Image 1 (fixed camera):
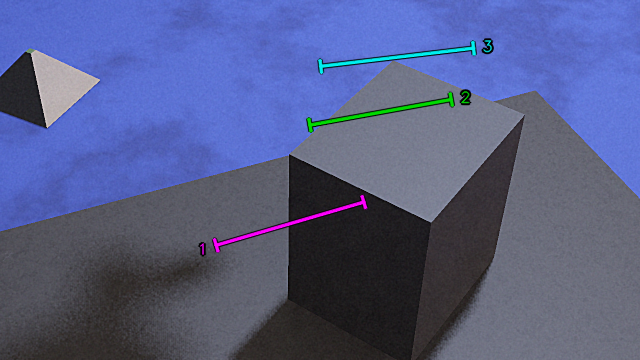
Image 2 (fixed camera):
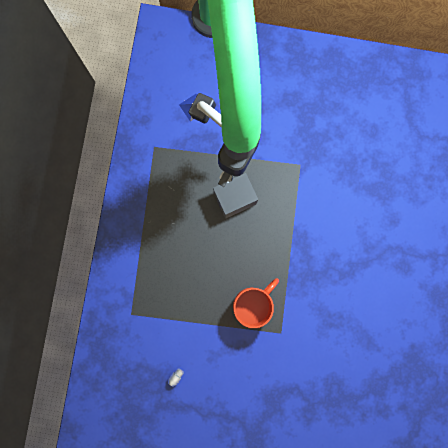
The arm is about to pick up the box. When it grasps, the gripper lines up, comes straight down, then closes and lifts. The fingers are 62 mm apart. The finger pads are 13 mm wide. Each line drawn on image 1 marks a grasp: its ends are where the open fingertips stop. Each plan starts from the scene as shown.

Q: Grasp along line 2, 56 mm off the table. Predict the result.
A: It slips out as the fingers close.

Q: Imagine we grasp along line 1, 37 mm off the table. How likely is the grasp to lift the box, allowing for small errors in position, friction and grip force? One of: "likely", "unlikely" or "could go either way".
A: unlikely
